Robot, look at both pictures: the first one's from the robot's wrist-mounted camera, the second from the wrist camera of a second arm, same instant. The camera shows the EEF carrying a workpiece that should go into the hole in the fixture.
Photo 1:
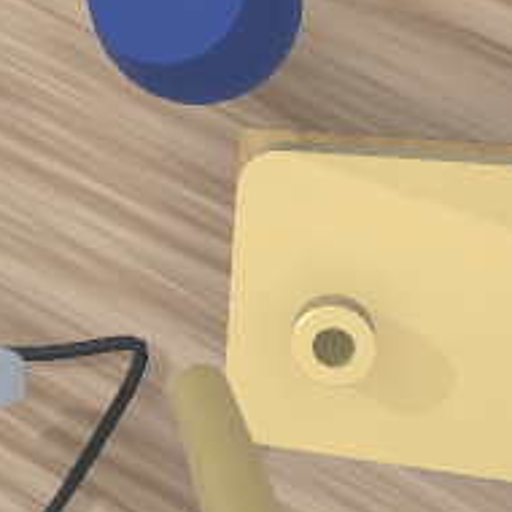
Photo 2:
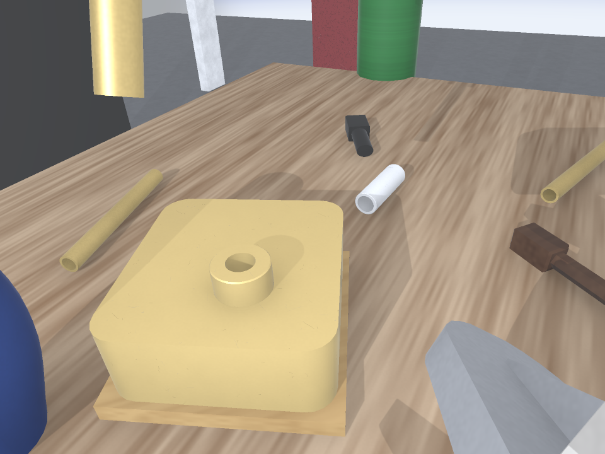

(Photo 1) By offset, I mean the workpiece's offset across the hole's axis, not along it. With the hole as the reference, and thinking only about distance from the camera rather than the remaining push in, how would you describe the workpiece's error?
Closer to the camera than the target

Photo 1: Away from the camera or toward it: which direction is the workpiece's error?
Toward the camera.

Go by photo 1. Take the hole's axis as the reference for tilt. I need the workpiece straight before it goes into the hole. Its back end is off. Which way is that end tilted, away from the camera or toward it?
Away from the camera.

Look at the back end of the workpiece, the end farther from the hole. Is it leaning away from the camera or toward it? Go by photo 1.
Away

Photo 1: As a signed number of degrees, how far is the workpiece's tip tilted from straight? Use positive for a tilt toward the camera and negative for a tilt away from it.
+3°

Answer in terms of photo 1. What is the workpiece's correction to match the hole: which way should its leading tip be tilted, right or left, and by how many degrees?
Right, 19 degrees

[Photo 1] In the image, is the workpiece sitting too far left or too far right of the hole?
Left
